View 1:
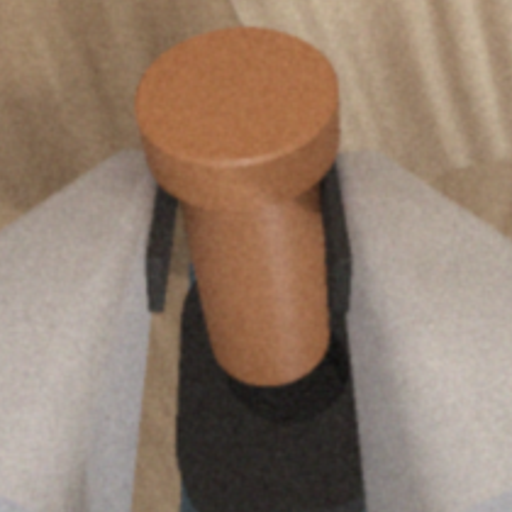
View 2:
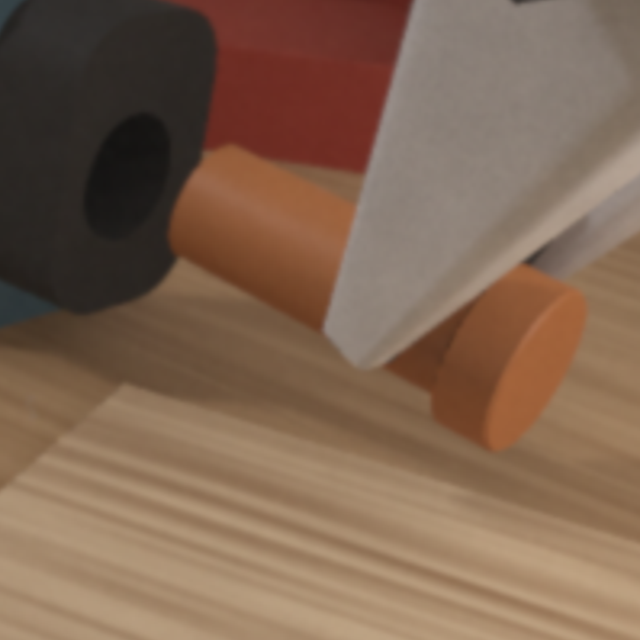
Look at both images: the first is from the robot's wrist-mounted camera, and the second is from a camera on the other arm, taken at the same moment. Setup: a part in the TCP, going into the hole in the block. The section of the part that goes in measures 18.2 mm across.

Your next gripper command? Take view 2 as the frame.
Tilt the part's back end 6° up in the image and 6° towards the camera, pivoting on its tip. Move the part 0.8 mm down in the image and 2.7 mm towards the camera. Then slide it straight in.
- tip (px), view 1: (269, 336)
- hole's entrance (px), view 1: (287, 367)
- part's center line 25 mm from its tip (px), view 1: (256, 238)
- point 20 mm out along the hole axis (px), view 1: (288, 317)
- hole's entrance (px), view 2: (128, 177)
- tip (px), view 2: (208, 201)
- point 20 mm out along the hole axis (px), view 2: (237, 219)
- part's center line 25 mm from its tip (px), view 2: (354, 278)
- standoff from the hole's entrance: 12.8 mm
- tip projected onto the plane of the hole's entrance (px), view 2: (139, 175)
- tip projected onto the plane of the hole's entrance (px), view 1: (270, 367)
